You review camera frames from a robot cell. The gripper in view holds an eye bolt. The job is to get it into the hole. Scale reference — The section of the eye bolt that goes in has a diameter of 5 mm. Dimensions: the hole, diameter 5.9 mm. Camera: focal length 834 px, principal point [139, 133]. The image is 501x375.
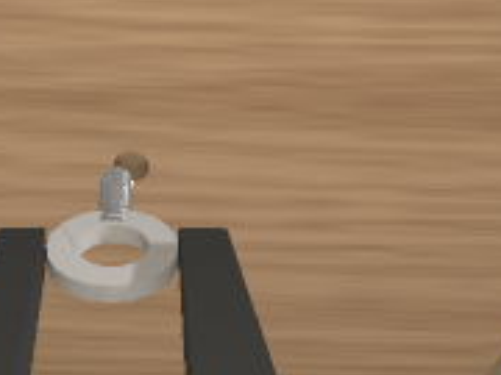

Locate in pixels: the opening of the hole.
[131, 166]
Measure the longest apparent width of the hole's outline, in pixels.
36 px
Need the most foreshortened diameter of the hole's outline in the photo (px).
31 px
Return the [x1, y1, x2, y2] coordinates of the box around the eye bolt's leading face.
[101, 166, 131, 192]
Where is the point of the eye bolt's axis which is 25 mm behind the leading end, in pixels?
[111, 276]
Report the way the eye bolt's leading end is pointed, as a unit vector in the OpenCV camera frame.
[0.00, -0.46, 0.89]
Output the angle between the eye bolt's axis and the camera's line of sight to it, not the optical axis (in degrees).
31°
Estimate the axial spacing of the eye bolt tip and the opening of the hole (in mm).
6.0 mm
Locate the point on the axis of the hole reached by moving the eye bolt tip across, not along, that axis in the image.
[129, 185]
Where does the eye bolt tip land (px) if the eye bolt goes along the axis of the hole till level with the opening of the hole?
[118, 161]
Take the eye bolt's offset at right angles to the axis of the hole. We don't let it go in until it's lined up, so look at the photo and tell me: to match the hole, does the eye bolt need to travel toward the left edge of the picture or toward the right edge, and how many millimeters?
Toward the right edge, 2.1 mm
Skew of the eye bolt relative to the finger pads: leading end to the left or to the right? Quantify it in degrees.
0°
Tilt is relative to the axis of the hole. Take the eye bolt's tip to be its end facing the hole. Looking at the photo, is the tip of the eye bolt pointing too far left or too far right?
It's pointing too far left.
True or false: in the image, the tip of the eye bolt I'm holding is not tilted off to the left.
False
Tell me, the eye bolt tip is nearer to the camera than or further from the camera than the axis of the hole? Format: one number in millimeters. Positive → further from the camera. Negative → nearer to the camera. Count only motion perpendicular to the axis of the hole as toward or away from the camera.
-0.8
